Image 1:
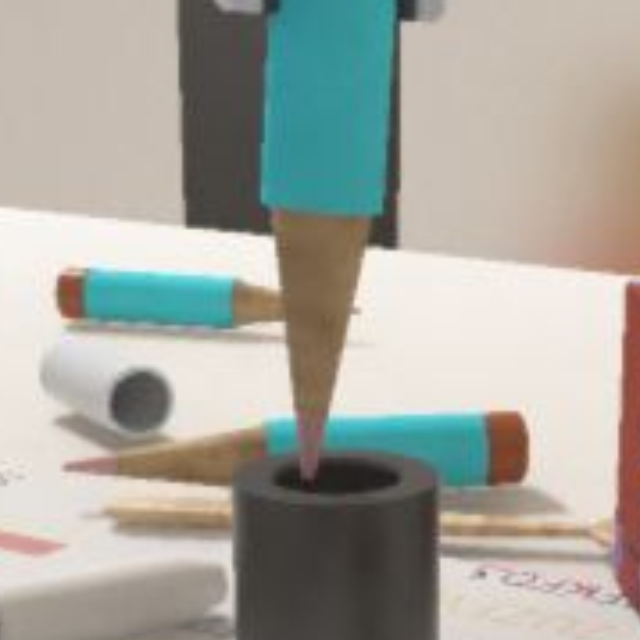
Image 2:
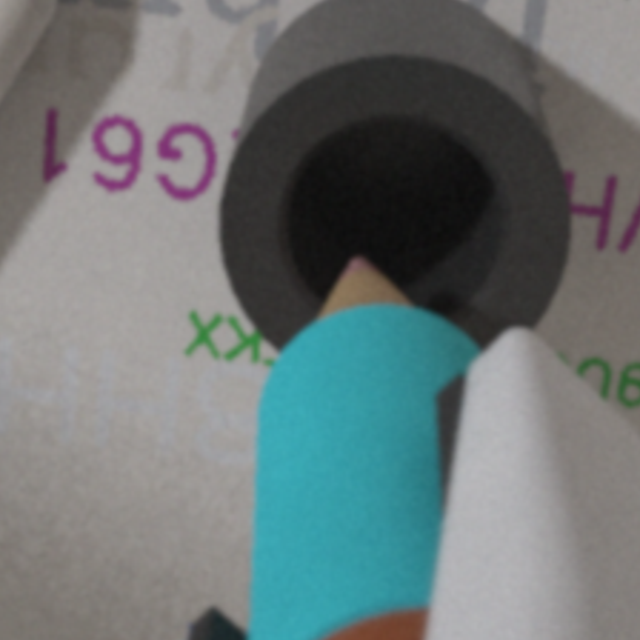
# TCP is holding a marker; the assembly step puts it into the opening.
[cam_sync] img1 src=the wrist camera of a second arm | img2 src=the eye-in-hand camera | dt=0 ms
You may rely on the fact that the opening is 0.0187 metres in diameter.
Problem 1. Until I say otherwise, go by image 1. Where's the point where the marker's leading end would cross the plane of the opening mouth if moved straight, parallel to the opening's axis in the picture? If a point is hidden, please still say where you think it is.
(308, 478)

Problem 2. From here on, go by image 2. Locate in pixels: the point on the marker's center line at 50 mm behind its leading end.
(387, 476)

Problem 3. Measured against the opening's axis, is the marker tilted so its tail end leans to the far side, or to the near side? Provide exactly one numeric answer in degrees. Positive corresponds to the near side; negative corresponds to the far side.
2

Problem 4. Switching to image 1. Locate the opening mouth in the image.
(337, 474)

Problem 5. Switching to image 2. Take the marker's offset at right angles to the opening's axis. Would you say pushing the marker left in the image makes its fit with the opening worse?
Yes

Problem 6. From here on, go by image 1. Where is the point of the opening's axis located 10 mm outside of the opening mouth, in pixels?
(337, 410)

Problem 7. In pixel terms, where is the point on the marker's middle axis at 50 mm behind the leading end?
(326, 135)

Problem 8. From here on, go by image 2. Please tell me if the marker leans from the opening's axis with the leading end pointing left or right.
Left

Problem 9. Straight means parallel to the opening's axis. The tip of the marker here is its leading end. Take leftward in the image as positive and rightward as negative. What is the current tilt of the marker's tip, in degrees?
3°

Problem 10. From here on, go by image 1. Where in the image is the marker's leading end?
(308, 476)

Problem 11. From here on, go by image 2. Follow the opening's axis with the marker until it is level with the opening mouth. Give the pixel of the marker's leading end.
(359, 267)

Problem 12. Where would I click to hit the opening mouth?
(394, 230)

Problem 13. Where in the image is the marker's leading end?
(359, 267)

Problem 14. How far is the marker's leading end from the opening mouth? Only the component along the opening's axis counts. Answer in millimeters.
0.2 mm

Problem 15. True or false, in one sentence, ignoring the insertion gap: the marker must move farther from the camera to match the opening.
False, it must not move farther from the camera.

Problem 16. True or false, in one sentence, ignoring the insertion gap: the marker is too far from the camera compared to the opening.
True, it is too far from the camera.

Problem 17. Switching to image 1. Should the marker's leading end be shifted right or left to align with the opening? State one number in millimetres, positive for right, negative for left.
4.2

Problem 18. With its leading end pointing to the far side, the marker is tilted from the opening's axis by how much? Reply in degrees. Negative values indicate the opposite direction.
-1

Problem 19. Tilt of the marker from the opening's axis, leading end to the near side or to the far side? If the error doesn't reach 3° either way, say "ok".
ok
